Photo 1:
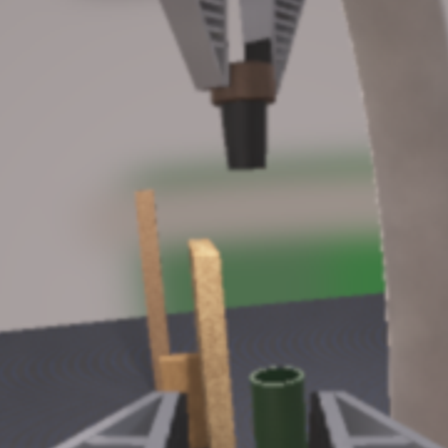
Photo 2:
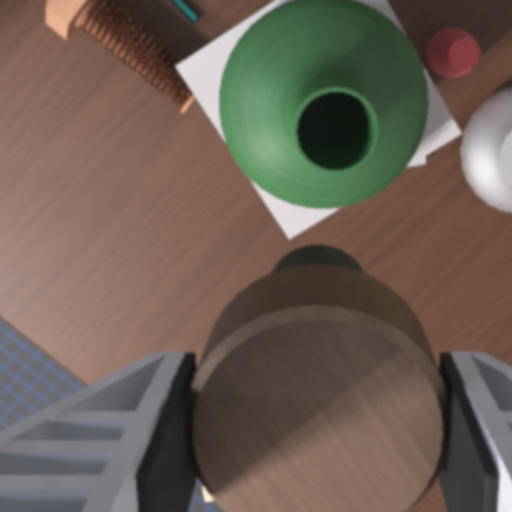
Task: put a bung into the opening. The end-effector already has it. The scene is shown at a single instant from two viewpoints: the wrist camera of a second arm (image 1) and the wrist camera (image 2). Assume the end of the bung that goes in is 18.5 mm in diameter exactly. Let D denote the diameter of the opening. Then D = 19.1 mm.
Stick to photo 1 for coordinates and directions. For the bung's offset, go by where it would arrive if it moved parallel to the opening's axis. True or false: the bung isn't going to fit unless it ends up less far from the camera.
True
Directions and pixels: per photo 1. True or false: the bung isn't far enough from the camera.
False
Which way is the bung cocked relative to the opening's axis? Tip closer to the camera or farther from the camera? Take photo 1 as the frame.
closer
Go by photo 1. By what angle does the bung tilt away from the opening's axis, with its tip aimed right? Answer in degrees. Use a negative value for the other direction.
-1
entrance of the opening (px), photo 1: [276, 375]
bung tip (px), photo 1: [247, 169]
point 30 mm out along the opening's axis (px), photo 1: [272, 301]
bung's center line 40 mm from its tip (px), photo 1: [242, 70]
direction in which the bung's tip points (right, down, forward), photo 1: [0.05, 0.97, 0.22]
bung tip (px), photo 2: [317, 294]
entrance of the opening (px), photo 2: [336, 131]
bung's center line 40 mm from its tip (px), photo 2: [317, 429]
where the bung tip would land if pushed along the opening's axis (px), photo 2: [305, 187]
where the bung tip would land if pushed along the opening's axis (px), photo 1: [260, 365]
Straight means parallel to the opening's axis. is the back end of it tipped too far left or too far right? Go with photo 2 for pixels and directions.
left
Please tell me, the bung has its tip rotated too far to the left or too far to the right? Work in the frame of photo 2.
Too far to the right.
